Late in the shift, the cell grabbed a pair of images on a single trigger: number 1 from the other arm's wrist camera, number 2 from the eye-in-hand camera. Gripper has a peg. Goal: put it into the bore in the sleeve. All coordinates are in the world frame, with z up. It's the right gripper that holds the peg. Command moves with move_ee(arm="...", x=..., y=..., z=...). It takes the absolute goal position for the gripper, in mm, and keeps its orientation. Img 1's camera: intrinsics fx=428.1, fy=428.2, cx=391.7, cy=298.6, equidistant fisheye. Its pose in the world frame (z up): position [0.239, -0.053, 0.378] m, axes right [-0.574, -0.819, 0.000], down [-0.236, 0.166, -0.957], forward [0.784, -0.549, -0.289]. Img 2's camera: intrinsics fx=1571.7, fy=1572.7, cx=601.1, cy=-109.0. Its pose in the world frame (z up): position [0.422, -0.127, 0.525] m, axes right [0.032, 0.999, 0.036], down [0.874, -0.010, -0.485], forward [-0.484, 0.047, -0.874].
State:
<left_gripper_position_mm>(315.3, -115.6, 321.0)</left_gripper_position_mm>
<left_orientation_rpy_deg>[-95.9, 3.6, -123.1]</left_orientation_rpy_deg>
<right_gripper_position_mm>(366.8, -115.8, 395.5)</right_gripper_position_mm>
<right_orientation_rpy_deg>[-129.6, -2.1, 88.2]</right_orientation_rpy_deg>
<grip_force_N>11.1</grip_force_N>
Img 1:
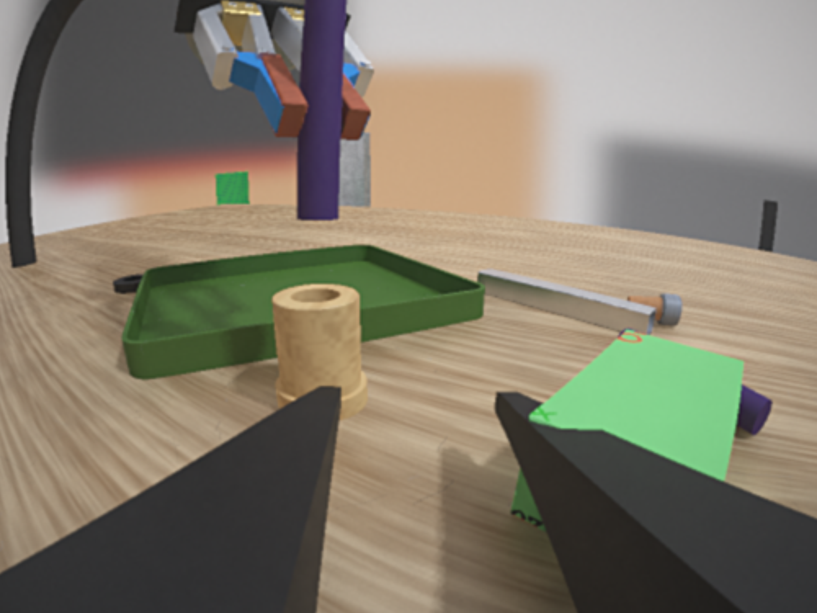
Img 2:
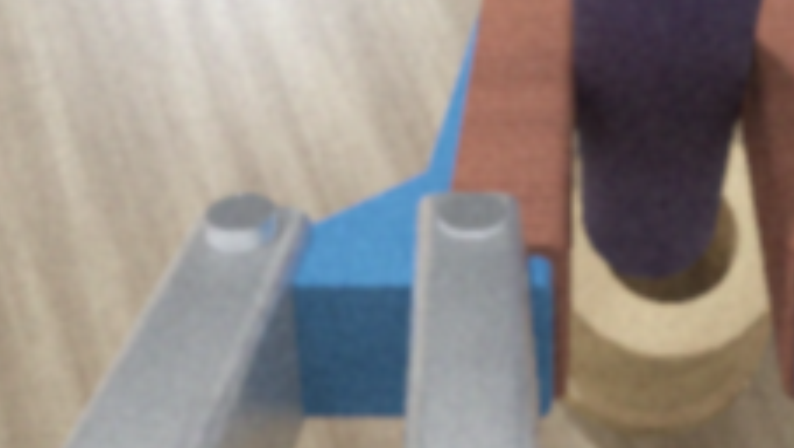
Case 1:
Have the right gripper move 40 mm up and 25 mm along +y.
move_ee(arm="right", x=366.8, y=-90.8, z=435.5)
